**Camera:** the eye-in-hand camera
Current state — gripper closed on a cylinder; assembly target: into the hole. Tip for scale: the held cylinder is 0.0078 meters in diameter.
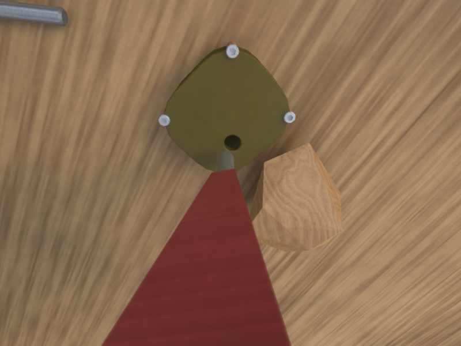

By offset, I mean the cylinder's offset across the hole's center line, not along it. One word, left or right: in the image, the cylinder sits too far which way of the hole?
left
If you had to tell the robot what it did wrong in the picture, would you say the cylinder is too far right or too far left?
I'd say it's too far left.
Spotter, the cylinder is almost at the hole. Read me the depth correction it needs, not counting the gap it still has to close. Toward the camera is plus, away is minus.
+3.5 mm
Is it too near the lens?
No
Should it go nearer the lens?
Yes
